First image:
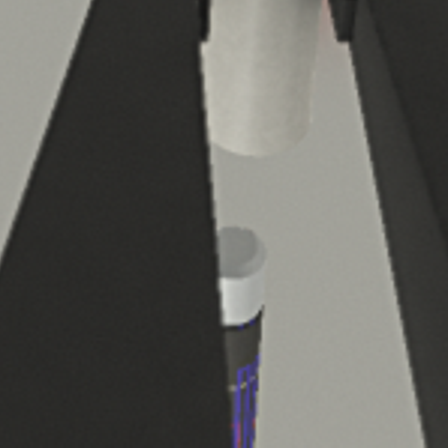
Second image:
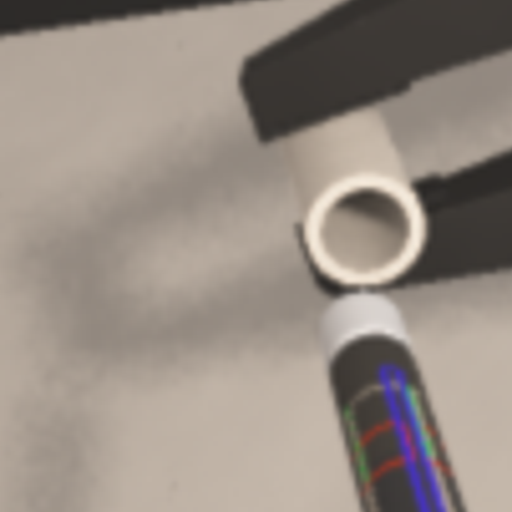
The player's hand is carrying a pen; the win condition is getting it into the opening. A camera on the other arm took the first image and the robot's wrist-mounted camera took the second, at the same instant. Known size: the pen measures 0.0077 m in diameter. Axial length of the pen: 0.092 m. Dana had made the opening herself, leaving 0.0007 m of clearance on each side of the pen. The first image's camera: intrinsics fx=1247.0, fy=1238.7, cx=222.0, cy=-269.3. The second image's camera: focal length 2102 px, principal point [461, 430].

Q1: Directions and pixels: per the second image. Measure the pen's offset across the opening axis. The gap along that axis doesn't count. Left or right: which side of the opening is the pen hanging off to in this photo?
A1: left
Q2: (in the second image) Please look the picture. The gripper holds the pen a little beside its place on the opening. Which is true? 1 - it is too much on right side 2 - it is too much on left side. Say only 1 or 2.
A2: 2
